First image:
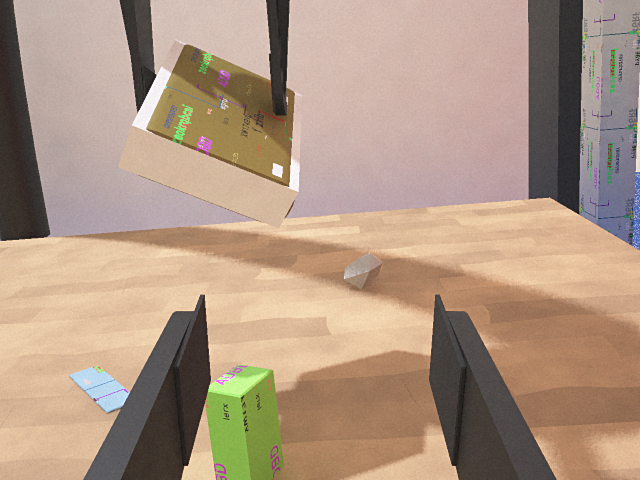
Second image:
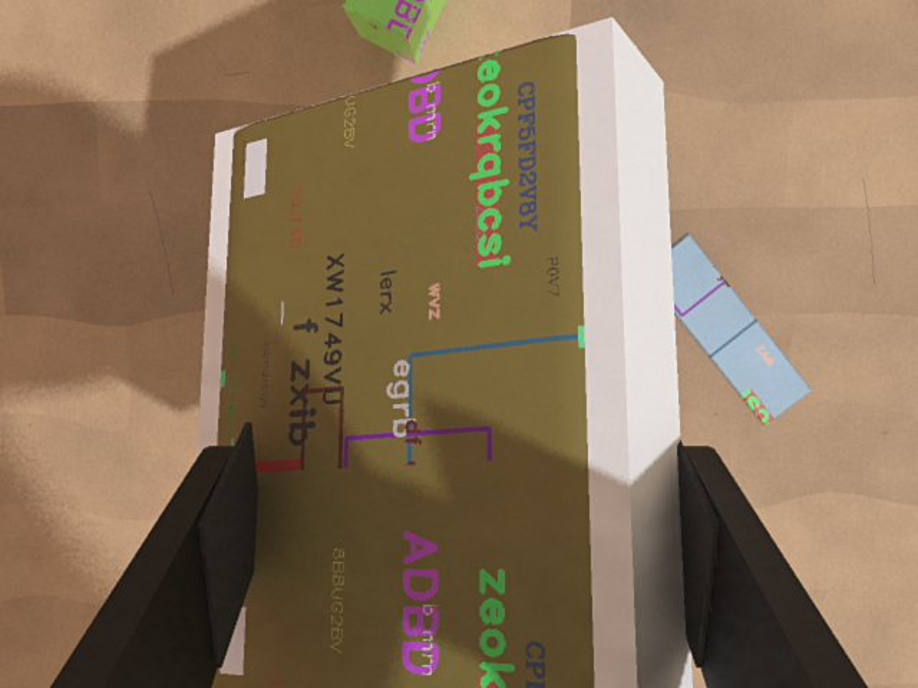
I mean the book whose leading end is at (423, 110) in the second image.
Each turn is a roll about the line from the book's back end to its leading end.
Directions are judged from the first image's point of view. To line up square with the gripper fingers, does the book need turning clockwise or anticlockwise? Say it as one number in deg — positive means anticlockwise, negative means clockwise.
30
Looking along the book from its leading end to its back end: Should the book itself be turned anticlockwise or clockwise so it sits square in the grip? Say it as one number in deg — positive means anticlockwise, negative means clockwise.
30
